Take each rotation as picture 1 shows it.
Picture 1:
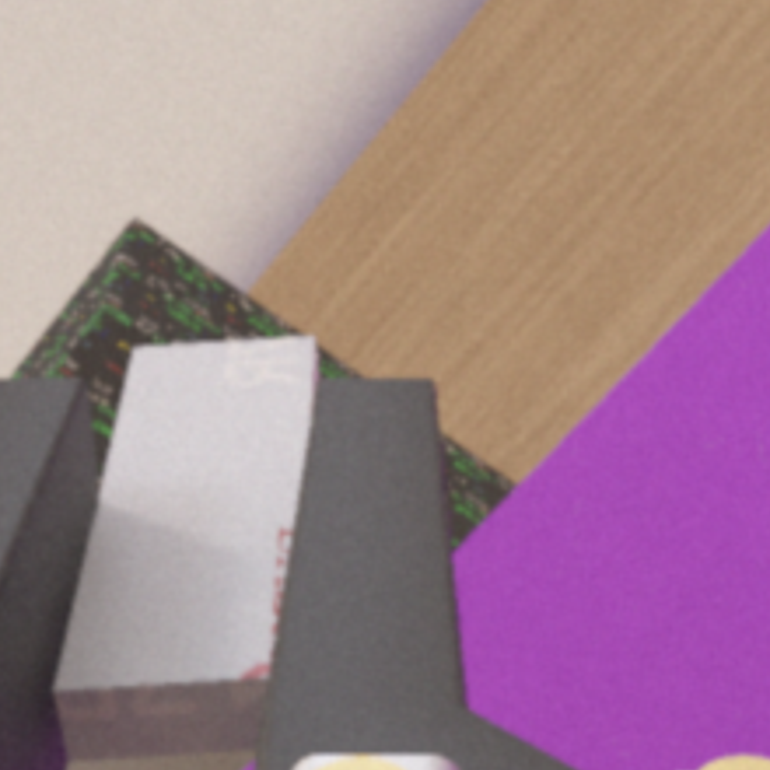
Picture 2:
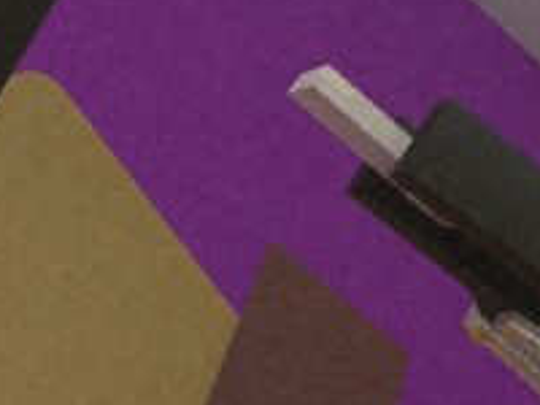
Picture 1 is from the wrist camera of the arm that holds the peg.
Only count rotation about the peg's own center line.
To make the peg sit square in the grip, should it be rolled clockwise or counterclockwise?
Clockwise
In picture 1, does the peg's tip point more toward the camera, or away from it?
Away
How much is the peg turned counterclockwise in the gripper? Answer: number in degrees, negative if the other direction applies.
2.7
